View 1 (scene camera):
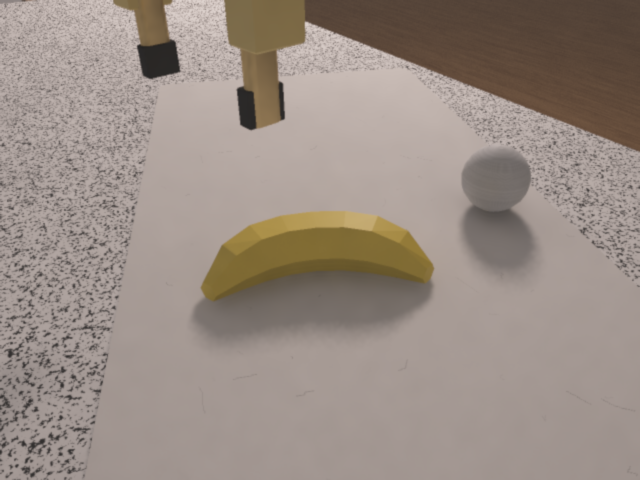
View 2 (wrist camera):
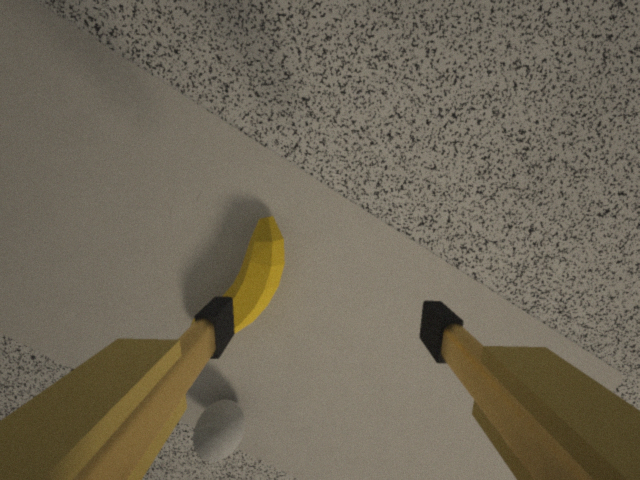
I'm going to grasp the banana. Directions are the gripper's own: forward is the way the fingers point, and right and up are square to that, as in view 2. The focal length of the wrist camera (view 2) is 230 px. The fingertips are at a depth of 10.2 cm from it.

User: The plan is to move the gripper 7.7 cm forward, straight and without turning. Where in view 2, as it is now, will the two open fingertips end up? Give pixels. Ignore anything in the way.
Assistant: (271, 265) and (378, 267)

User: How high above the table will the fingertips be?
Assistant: 0.2 cm

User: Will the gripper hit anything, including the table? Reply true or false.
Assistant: true

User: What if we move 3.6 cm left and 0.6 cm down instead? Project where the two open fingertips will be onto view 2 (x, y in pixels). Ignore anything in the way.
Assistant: (156, 327) and (339, 331)

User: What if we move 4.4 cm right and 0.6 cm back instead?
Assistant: (333, 325) and (533, 329)

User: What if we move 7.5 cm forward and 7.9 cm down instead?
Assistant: (272, 357) and (372, 359)
